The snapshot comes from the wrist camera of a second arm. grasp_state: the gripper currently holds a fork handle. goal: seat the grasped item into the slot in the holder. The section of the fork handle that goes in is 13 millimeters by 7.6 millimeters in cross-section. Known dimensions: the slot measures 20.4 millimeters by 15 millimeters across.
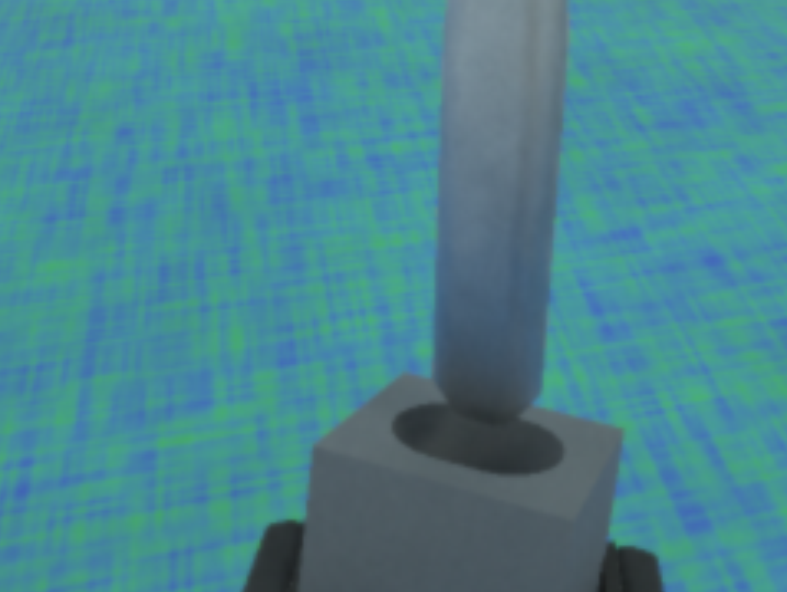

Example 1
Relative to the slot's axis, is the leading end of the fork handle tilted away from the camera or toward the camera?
Away
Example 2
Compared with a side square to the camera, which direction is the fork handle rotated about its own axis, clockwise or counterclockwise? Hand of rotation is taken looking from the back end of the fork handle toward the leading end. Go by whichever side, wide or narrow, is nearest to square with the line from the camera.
Clockwise
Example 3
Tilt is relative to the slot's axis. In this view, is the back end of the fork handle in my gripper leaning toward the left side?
Yes
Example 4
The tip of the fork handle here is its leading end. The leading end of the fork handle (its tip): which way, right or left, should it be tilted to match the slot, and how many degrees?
Left, 4°
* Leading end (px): (485, 410)
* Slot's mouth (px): (478, 436)
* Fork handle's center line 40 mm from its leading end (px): (503, 75)
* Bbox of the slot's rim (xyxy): [392, 403, 564, 475]
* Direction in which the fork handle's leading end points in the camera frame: [-0.05, 0.93, 0.35]
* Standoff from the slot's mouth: 0.34 cm
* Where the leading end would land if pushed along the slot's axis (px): (481, 437)
